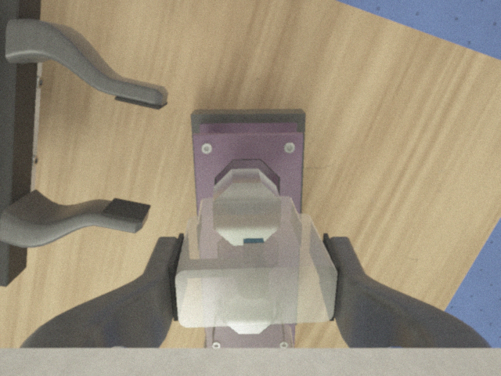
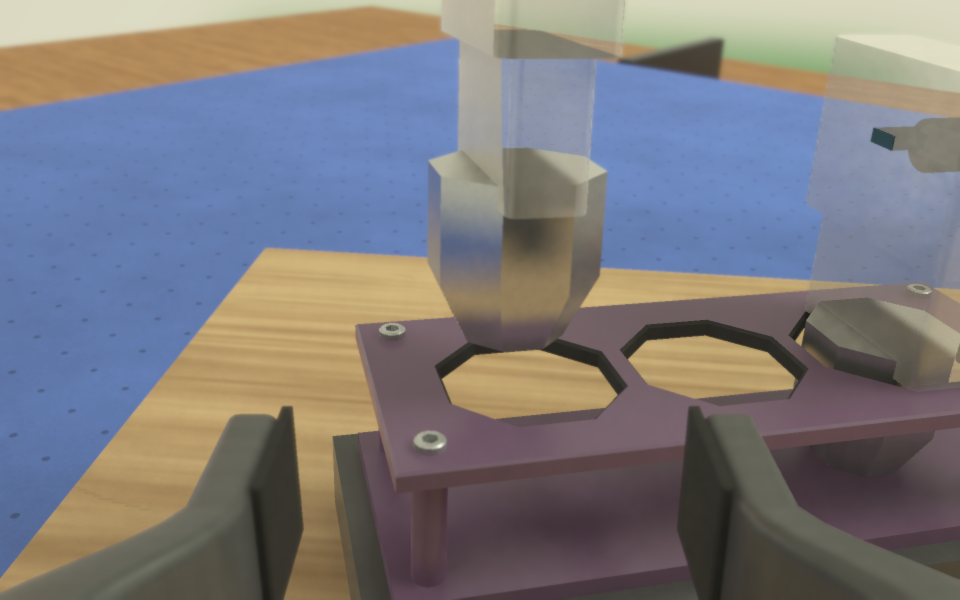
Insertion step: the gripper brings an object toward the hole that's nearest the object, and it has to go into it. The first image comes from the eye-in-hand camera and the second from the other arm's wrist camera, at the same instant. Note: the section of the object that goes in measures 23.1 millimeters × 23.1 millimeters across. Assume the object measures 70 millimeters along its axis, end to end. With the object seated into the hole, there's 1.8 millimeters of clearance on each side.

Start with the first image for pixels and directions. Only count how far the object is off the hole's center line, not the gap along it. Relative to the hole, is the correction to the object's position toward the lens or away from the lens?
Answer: Away from the lens

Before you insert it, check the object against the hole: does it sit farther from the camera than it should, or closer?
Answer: Closer

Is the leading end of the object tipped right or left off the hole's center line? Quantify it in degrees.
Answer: left, 3 degrees

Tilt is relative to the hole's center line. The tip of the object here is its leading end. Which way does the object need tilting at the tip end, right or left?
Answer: Right

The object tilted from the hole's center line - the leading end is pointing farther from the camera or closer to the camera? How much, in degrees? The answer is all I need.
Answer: 0 degrees

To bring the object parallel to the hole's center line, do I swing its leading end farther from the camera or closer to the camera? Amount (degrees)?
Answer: 0 degrees
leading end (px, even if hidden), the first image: [243, 189]
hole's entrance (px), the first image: [247, 190]
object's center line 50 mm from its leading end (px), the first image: [251, 253]
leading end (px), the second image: [510, 330]
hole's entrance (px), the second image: [529, 375]
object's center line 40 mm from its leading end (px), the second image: [521, 52]
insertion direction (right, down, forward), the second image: [-0.03, 0.91, 0.41]
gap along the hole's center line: 9 mm
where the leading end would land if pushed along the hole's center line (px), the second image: [507, 382]
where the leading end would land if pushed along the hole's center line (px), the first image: [244, 181]

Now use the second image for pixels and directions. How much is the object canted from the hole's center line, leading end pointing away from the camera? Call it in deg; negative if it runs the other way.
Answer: -3

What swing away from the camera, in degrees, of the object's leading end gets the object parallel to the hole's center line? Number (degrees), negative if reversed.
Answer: 3
